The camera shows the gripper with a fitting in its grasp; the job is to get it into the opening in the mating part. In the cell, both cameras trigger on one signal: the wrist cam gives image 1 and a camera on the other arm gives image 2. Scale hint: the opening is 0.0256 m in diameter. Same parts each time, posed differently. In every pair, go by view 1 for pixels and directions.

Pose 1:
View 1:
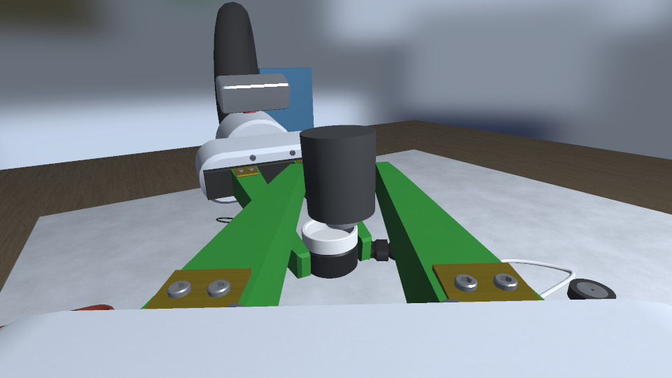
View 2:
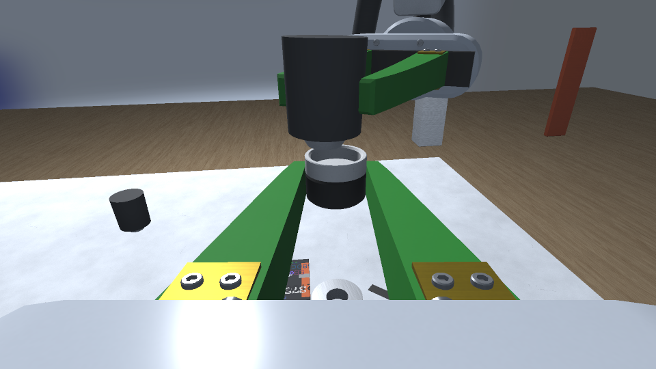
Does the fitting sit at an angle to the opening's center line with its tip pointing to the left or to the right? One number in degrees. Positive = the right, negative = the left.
1
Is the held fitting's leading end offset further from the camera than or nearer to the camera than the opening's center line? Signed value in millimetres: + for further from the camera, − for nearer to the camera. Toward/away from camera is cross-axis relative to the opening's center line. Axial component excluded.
-1.9
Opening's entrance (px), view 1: (329, 227)
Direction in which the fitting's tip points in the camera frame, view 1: [0.05, 0.94, 0.33]

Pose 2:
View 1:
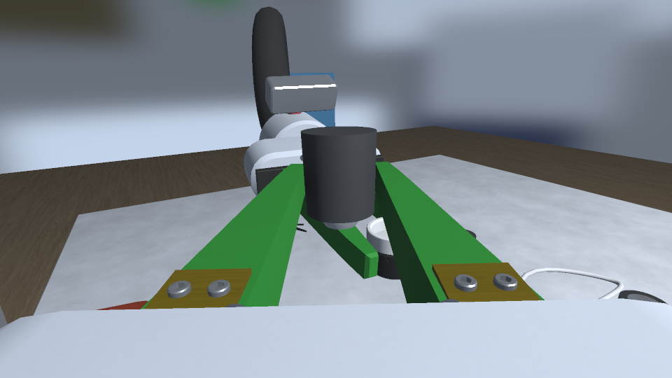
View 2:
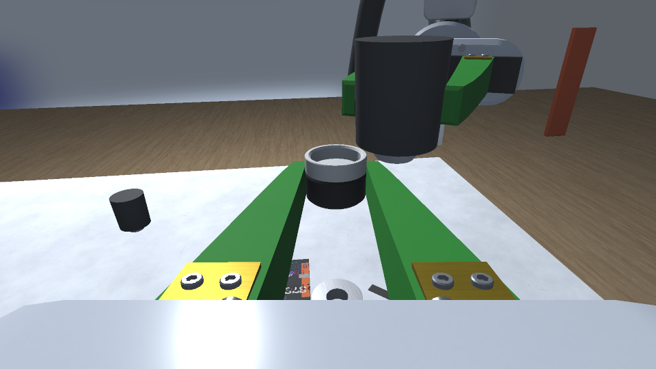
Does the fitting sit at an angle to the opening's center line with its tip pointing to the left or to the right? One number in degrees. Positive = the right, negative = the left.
0
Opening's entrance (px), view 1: (395, 227)
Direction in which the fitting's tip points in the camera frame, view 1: [0.02, 0.96, 0.28]

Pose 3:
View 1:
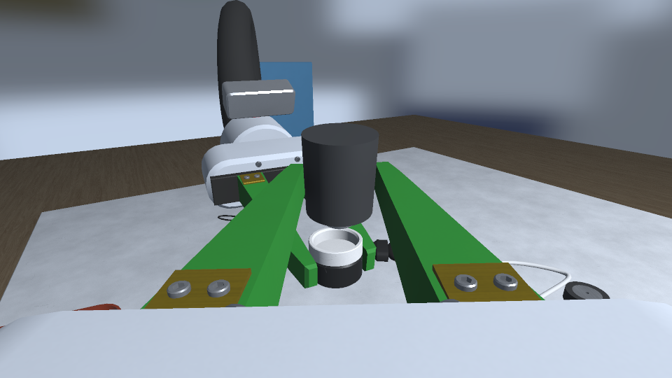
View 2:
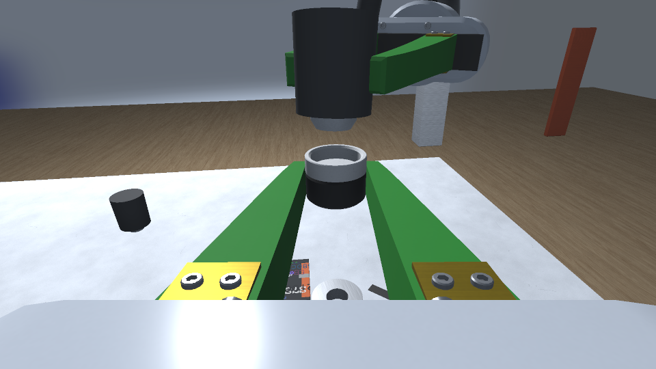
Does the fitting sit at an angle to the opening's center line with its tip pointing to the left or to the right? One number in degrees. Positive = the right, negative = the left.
-1
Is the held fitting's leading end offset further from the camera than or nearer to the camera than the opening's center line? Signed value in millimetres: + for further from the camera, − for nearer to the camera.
-2.2
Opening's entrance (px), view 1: (335, 238)
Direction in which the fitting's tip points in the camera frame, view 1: [-0.01, 0.90, 0.44]
